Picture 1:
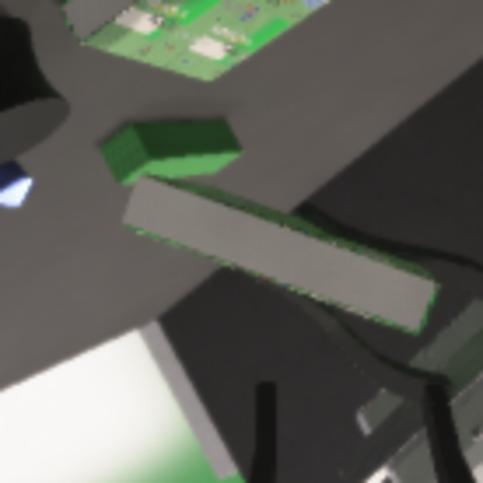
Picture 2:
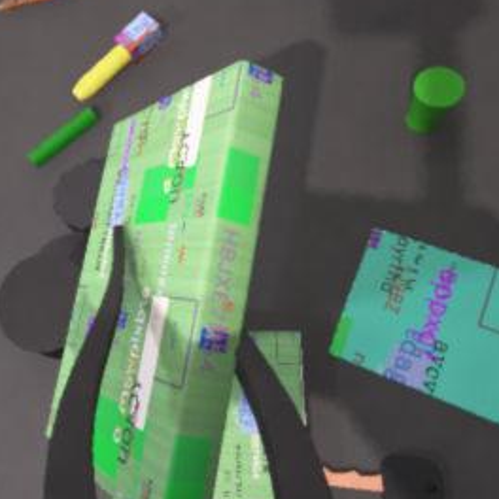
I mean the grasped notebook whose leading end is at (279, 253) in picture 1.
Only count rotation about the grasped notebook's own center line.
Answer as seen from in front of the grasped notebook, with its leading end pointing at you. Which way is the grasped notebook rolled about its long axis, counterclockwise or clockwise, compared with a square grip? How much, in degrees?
counterclockwise, 23 deg
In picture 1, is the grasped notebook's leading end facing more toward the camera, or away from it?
toward
